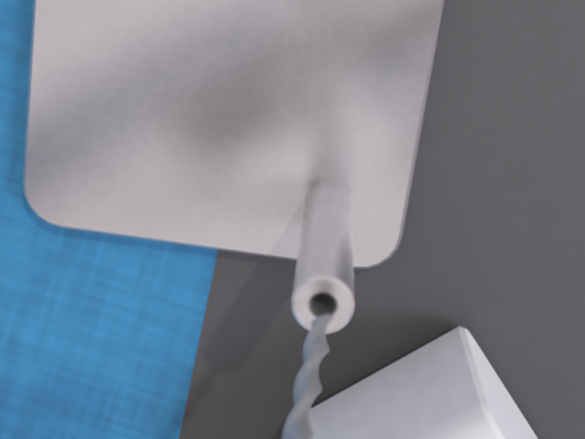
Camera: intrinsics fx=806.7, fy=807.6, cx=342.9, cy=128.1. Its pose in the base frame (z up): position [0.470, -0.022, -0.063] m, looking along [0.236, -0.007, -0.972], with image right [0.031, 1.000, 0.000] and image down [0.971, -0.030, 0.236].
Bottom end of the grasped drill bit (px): x=322, y=320
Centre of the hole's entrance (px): x=322, y=306
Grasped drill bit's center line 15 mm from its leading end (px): x=309, y=380
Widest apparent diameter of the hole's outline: 28 px
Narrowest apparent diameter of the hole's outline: 26 px
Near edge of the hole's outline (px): x=323, y=293
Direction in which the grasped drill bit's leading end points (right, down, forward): [0.09, -0.29, 0.95]
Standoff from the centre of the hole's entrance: 4.5 mm
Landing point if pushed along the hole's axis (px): x=323, y=306
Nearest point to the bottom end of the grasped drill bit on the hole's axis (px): x=321, y=320
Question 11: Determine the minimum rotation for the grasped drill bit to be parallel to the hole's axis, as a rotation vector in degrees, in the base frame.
[-5, -3, 0]
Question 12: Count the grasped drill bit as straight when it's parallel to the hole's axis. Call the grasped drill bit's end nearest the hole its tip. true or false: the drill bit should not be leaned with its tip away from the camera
false
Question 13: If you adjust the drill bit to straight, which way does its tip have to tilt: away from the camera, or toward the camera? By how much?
Away from the camera, 3 degrees
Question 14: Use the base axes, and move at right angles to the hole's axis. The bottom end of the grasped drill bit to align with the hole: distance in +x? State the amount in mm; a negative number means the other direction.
0.0
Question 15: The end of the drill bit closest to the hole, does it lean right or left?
It leans right.
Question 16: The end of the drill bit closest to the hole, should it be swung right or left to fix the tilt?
It should be swung left.
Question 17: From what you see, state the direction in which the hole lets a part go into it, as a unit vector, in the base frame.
[0.00, 0.00, -1.00]
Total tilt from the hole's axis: 6°
